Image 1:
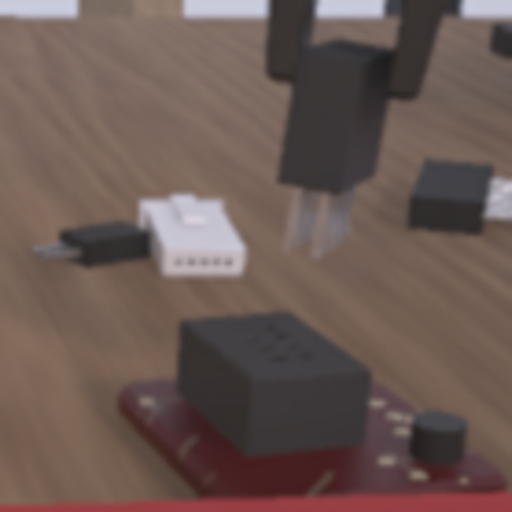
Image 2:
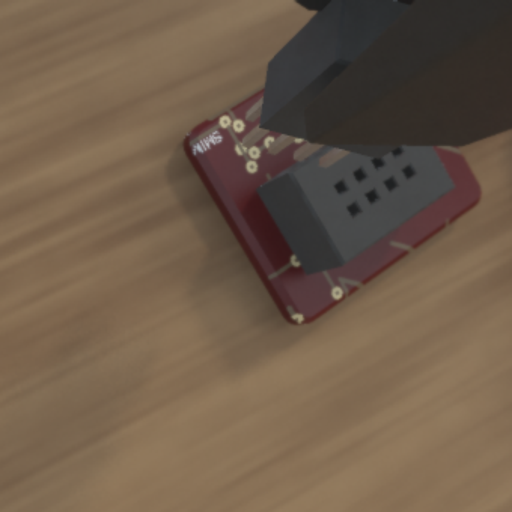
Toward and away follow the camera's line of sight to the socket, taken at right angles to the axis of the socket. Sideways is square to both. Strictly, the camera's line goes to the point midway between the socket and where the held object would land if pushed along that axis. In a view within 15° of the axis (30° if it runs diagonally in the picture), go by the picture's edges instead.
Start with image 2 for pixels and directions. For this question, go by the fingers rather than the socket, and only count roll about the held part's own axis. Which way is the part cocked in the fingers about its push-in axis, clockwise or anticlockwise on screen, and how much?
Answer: clockwise, 13.4°
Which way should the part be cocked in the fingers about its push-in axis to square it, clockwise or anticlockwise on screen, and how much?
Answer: anticlockwise, 13.4°
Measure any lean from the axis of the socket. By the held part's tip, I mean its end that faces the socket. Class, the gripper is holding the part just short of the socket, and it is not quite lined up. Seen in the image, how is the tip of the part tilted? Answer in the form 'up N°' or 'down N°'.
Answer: down 5.0°
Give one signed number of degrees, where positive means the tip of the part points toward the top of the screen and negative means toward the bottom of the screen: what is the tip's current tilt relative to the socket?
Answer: -5.0
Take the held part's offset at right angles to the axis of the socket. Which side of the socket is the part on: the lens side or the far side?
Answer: the lens side
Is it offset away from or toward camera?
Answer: Toward
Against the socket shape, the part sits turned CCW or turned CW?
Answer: CW
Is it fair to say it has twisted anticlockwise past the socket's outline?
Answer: No
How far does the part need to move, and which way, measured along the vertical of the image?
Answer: 10 mm toward the bottom
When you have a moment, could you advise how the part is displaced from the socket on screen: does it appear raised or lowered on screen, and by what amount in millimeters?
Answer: Raised, 10 mm
